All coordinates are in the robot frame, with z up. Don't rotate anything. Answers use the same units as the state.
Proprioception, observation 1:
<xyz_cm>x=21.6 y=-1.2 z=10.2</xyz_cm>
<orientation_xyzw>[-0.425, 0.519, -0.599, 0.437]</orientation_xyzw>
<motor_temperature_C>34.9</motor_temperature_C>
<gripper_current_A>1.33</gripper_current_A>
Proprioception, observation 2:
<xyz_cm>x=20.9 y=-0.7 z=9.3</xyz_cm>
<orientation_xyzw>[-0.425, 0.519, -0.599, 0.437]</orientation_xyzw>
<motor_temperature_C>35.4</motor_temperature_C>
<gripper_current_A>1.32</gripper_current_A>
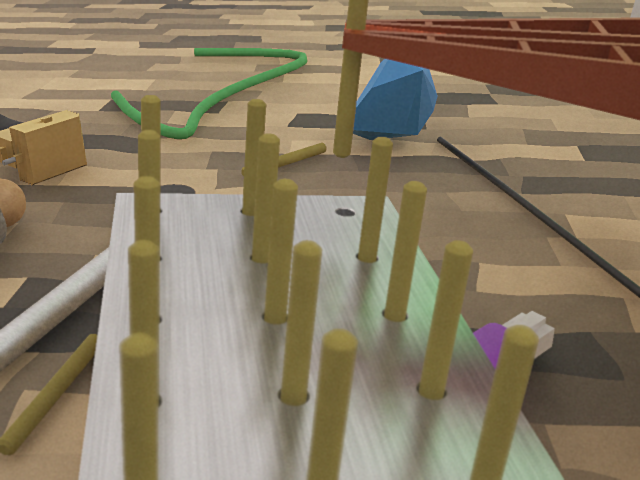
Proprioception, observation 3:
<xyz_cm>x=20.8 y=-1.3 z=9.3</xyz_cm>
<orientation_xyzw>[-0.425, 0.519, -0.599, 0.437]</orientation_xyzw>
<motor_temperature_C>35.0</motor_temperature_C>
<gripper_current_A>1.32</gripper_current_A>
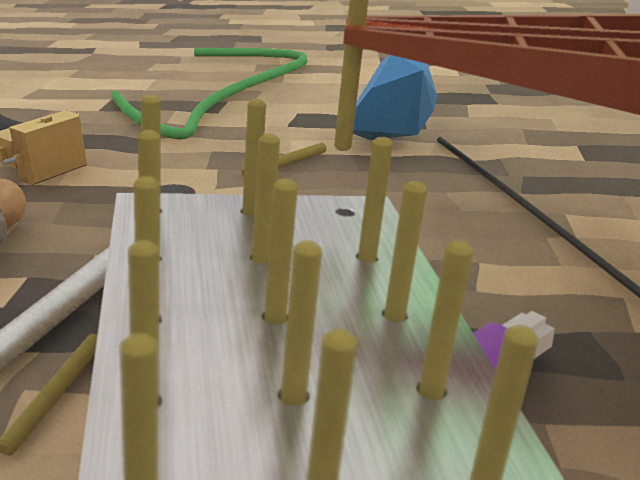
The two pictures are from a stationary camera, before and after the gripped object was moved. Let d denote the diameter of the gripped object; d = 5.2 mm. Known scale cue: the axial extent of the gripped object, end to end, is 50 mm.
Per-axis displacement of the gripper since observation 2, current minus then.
x=-0.1 y=-0.6 z=0.0
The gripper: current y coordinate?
-1.3 cm
